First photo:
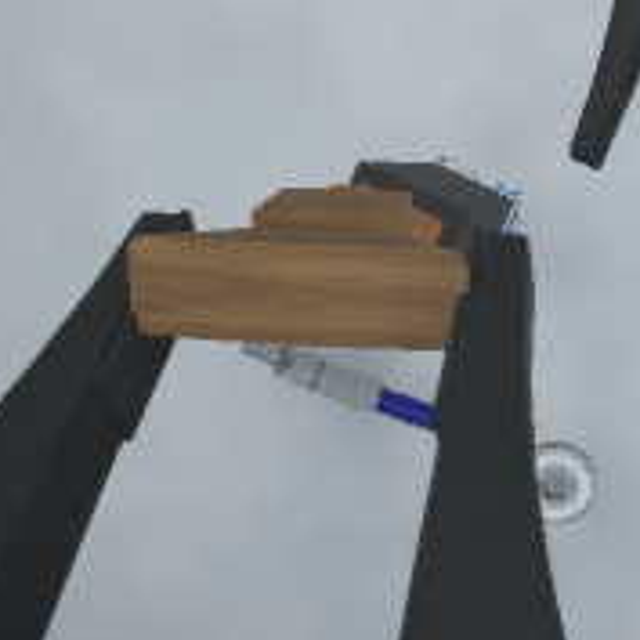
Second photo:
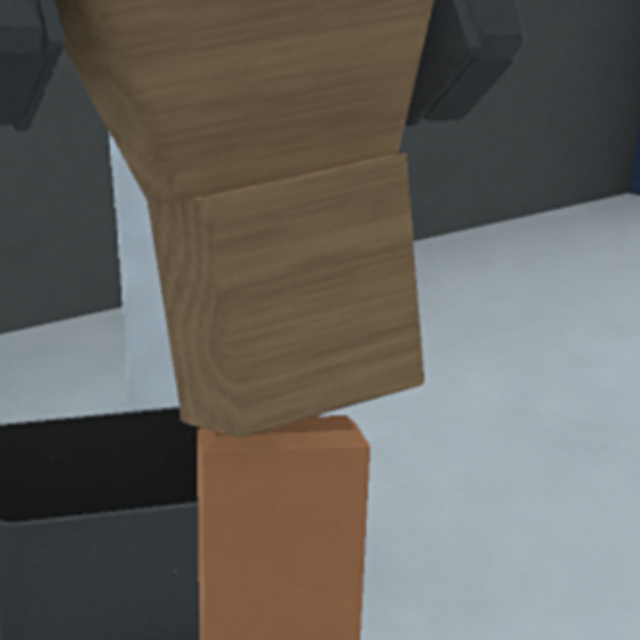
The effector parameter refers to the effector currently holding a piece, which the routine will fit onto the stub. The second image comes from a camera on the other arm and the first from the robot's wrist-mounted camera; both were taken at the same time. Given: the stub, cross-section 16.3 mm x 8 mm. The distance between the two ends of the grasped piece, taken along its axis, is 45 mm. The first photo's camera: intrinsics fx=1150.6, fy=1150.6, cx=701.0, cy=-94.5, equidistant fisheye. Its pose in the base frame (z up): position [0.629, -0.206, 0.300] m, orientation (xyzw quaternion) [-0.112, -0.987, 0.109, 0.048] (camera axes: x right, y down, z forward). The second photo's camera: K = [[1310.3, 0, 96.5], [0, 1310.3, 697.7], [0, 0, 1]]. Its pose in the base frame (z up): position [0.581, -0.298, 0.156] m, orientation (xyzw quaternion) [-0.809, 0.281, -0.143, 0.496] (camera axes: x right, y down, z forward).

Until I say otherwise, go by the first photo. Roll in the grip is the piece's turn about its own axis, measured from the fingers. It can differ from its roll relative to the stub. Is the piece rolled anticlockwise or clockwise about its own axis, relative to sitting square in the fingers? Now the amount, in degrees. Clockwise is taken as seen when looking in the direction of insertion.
Clockwise, 1°

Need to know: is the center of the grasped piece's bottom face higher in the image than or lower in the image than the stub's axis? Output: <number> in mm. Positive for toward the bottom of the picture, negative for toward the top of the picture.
0.0

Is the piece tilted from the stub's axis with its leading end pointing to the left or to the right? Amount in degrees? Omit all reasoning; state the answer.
Left, 5°

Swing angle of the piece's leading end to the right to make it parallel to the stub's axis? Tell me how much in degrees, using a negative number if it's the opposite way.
5

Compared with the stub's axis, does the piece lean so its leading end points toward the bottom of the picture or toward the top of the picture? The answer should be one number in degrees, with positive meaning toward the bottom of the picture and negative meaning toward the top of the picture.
-7

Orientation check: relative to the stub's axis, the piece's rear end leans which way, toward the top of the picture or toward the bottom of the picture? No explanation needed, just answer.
Down

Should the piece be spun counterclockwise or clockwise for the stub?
Clockwise

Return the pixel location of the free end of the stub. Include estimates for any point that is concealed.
(362, 229)

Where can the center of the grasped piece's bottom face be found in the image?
(346, 229)

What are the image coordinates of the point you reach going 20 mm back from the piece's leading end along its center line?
(327, 254)

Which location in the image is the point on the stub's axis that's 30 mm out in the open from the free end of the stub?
(313, 240)

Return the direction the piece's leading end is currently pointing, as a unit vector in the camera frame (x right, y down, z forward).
[-0.16, 0.10, 0.98]

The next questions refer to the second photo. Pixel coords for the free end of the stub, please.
(281, 425)

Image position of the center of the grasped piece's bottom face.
(301, 403)

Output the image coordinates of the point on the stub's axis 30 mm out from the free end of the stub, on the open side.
(288, 94)

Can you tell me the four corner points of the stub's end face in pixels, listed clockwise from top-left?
(211, 420), (346, 414), (355, 429), (215, 436)

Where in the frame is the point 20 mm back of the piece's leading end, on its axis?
(275, 192)

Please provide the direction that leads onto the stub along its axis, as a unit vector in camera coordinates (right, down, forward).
[0.05, 0.88, 0.47]

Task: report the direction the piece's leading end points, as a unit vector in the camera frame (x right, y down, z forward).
[0.18, 0.90, 0.39]

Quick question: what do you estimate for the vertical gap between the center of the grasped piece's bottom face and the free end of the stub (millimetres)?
1.8 mm

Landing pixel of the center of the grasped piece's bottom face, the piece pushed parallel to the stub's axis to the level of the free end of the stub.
(301, 421)

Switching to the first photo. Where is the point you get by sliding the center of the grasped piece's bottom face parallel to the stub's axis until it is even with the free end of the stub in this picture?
(349, 229)

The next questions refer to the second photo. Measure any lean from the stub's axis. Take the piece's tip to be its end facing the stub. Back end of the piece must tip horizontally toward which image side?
Right
